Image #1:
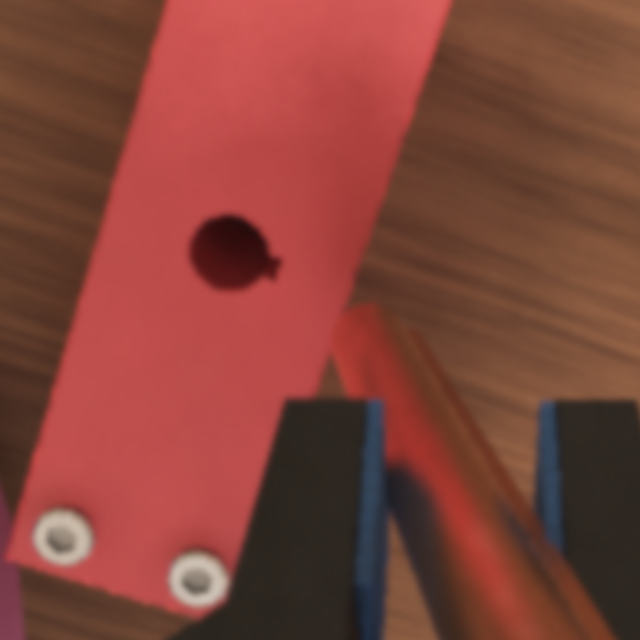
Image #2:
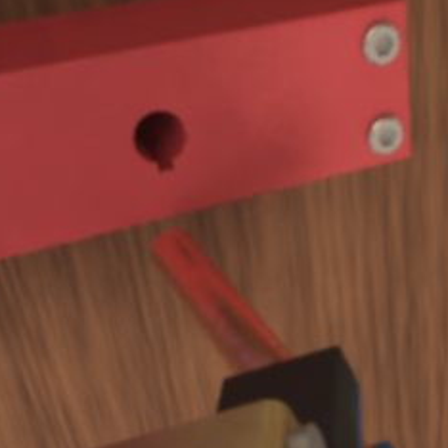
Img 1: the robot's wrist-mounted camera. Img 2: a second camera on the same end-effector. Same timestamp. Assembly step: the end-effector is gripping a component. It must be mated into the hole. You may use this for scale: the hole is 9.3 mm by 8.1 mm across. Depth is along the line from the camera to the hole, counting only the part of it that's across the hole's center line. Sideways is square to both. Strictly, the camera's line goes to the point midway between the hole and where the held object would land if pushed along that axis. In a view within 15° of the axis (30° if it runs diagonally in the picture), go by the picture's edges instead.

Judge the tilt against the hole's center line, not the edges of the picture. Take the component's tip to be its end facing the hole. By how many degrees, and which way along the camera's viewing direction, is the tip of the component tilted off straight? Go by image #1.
7° away from the camera
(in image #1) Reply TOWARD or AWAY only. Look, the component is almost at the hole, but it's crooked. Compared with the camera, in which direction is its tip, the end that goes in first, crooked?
AWAY
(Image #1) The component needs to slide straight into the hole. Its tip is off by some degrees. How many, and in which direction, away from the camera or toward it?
7 degrees, away from the camera.
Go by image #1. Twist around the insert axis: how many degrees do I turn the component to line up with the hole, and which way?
19°, clockwise
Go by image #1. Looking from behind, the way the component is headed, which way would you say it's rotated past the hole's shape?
Counterclockwise.
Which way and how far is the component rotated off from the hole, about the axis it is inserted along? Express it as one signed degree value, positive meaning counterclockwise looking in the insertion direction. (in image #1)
+19°
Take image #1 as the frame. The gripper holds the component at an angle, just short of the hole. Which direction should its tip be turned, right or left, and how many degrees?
Right, 8 degrees
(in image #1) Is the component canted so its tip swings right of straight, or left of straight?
Left
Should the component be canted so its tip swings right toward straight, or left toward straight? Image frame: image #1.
Right
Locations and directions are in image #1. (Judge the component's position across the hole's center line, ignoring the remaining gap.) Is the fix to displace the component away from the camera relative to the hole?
No
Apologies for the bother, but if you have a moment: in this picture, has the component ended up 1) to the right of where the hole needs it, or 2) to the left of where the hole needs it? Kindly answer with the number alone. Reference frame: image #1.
1
